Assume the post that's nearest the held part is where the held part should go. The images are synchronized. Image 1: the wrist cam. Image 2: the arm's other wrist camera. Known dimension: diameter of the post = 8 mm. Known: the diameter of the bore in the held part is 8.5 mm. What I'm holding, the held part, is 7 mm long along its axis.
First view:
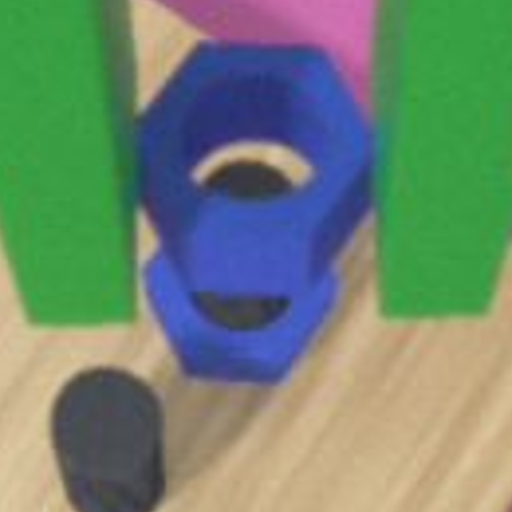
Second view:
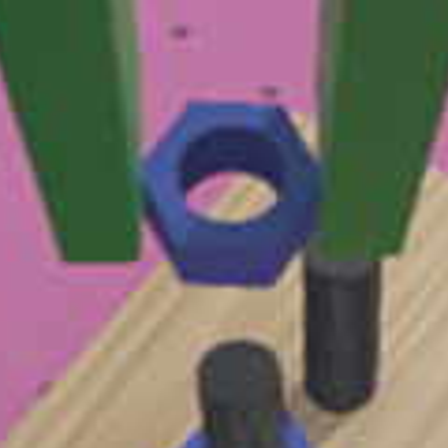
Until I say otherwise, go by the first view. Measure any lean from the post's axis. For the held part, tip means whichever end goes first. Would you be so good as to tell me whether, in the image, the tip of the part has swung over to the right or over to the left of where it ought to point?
It has swung 4° over to the right.
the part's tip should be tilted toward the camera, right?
no
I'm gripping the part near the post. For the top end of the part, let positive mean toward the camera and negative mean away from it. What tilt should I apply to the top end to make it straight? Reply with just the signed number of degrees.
13
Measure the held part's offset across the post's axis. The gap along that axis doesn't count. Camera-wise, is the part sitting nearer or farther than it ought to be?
nearer
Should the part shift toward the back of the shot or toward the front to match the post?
Toward the back
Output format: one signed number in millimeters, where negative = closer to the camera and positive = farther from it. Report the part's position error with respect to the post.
-4.2
